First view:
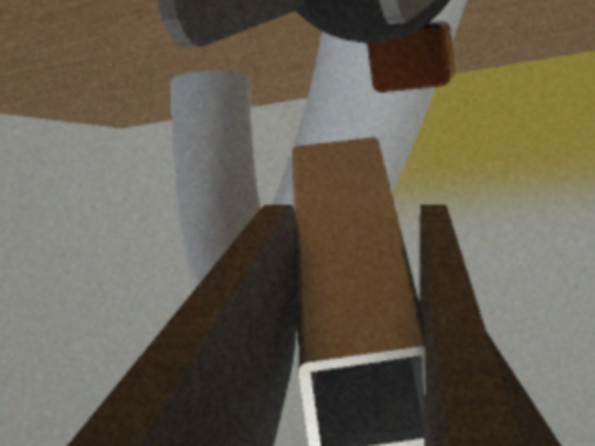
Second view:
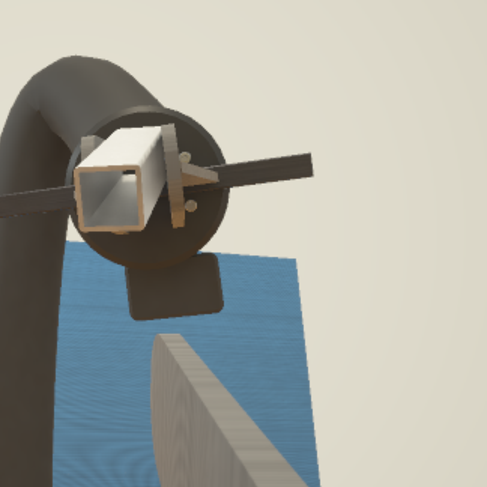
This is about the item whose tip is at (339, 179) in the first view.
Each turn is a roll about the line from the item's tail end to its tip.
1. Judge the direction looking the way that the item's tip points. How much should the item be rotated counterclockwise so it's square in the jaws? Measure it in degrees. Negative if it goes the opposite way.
-4
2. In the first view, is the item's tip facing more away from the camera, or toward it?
away
